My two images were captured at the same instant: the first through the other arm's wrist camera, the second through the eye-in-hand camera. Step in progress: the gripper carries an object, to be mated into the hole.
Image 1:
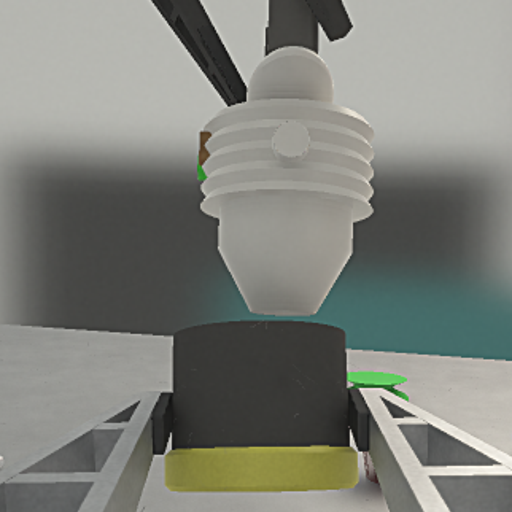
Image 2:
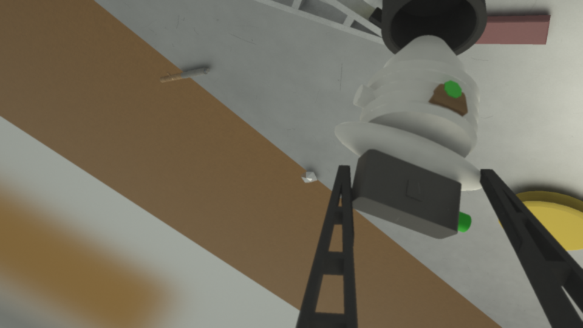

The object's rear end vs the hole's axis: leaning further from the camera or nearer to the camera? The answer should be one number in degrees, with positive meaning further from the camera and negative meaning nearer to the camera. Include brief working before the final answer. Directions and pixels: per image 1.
Leading end at [283, 313]
50 mm back along its center line: [289, 104]
If it were straight, that would be at [278, 114]
The difference has a component of 11.0 px nearer to the camera
At about 1.91 px/mm, that's 11.0 / 1.91 = 5.8 mm
Its rear end leans asin(5.8 / 50) = 7° that way, so its leading end points further from the camera
Final answer: -7

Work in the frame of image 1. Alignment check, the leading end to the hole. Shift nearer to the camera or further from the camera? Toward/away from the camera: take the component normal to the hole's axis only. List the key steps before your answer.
Image 1: leading end at [283, 313], hole at [259, 336]
Image 2: leading end at [427, 49], hole at [432, 28]
Let g be the gap along the axis, d the offset away from image 1's camera, and s the offset to the right in image 1
s ≈ 5.6 mm
In image 1 it looks 5.3 mm out along the axis: 0.99 g - 0.17 d = 5.3
In image 2 it looks -2.0 mm across the axis (right is positive): 0.81 d - 0.59 s = -2.0
Solving: g = 5.6 mm, d = 1.6 mm
Final answer: Nearer
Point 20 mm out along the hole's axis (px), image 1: [257, 252]
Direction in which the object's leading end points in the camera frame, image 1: [-0.03, 0.99, -0.10]
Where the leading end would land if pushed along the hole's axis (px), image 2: [427, 39]
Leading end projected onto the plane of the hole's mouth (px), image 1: [283, 336]
